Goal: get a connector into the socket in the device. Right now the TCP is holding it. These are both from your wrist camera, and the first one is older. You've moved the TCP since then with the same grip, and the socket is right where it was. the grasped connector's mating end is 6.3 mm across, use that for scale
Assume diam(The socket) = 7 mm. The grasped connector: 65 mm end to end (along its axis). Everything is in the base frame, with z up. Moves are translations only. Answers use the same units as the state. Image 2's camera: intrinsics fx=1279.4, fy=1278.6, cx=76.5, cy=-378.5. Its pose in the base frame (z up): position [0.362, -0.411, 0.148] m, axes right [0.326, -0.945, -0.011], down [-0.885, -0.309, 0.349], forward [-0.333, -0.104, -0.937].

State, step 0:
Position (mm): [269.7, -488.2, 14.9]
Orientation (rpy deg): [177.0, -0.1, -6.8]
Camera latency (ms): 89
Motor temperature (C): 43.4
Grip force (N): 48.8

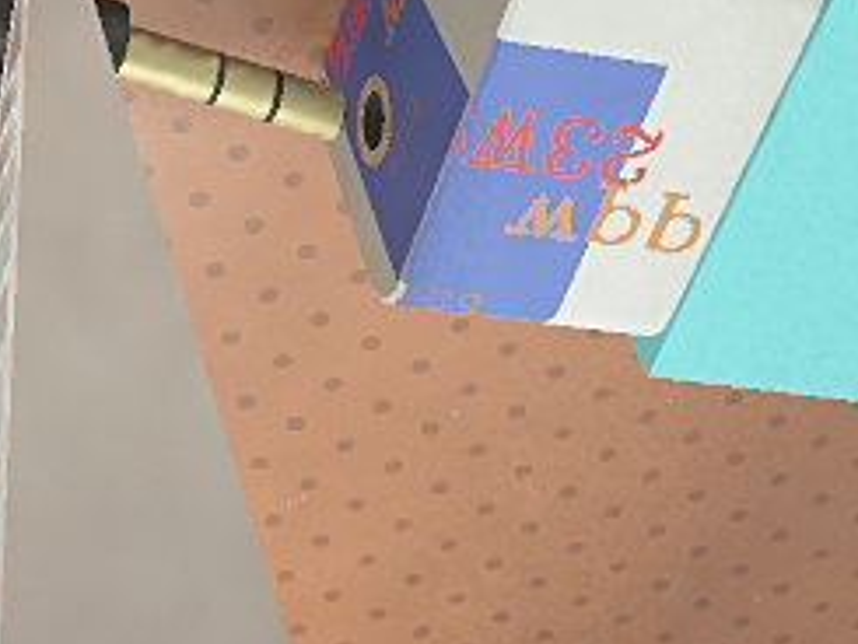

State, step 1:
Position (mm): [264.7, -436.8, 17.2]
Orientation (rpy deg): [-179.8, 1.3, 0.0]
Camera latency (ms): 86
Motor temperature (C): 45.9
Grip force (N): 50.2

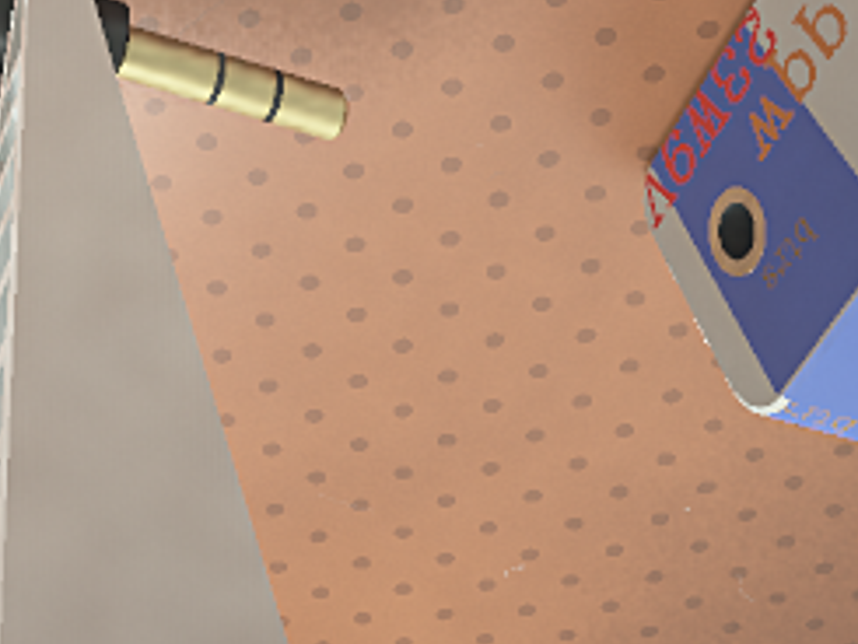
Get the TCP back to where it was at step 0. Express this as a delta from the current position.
[5.0, -51.4, -2.3]

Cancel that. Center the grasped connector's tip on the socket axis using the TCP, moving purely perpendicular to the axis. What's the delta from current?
[0.2, 0.0, 0.2]
